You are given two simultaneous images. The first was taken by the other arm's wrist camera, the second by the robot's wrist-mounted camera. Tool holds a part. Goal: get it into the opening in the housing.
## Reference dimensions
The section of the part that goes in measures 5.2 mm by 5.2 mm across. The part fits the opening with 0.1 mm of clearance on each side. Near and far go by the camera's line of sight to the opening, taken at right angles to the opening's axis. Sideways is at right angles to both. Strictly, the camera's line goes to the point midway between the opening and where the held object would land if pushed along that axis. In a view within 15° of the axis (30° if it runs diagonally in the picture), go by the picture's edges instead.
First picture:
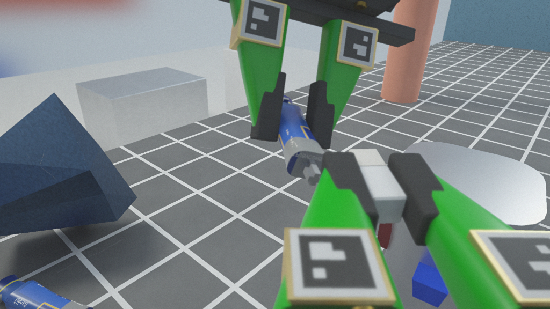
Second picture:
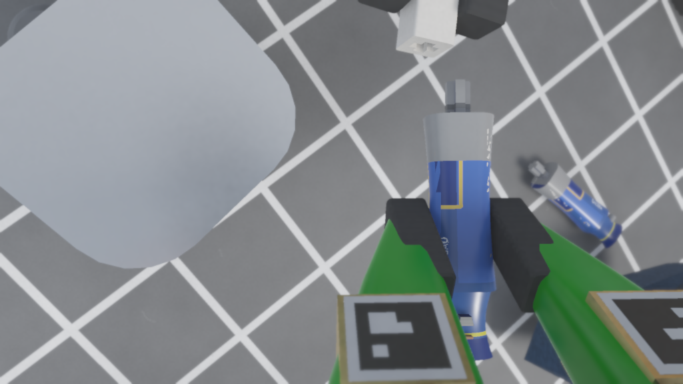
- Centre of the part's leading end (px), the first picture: x=315, y=179
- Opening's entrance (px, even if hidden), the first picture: x=360, y=161
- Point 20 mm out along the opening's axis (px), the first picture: x=344, y=131
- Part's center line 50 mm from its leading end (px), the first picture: x=283, y=111
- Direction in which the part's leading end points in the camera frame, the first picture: [0.19, 0.55, -0.81]
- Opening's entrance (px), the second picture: x=424, y=47
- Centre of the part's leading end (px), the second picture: x=457, y=82
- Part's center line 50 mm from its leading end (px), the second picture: x=459, y=301
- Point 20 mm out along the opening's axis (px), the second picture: x=413, y=145
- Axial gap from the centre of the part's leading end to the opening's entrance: 2.6 mm
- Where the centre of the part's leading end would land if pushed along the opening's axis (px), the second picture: x=458, y=70
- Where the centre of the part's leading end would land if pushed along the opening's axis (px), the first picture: x=316, y=184

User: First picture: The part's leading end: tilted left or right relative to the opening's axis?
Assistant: Right

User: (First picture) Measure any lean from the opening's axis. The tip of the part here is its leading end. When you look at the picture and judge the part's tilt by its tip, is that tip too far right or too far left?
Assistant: The tip is too far right.

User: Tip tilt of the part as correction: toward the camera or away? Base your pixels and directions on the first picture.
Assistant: As correction, the tip should be tilted 4.7° toward the camera.

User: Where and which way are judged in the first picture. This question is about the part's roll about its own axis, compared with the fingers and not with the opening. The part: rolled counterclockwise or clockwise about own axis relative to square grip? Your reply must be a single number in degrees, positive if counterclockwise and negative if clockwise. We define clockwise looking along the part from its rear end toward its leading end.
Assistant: 2.9

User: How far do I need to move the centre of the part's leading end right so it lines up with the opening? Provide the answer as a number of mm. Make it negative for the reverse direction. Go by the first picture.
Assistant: 15.7

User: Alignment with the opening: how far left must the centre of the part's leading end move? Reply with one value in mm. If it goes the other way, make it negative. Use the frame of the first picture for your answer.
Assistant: -15.7

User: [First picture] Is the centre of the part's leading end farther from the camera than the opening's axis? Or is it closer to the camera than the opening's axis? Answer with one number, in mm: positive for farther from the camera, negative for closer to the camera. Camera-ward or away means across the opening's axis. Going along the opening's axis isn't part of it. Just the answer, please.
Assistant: 2.3

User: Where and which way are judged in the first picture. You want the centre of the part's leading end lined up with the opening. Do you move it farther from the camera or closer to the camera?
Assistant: Closer

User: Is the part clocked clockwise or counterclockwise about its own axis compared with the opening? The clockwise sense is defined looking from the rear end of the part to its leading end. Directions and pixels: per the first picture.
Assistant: Counterclockwise

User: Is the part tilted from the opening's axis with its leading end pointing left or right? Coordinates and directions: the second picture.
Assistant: Left
